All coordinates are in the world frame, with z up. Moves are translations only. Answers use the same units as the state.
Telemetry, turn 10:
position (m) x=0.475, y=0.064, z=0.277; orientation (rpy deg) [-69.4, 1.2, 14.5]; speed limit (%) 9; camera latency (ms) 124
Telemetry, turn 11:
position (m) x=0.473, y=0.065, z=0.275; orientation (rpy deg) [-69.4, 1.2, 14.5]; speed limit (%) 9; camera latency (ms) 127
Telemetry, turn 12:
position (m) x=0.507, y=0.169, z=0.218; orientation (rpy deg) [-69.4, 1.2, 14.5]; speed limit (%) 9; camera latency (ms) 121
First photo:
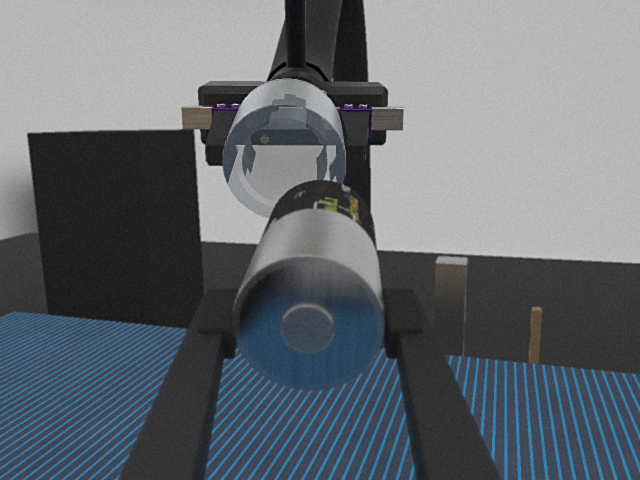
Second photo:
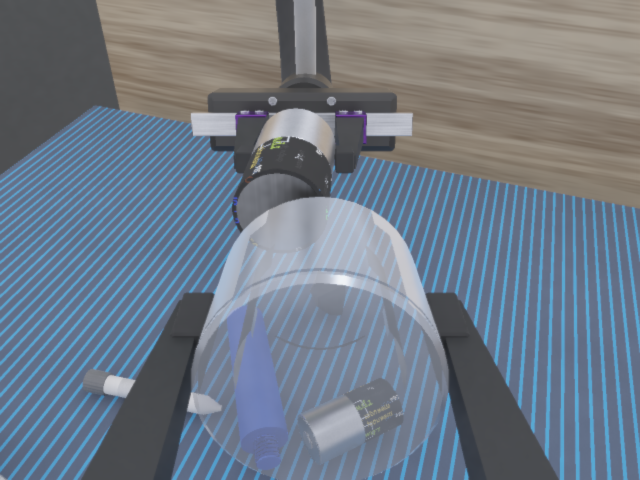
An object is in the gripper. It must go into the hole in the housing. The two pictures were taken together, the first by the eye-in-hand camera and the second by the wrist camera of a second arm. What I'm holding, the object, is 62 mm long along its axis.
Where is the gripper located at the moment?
x=0.507, y=0.169, z=0.218
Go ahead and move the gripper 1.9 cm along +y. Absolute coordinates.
x=0.507, y=0.188, z=0.218
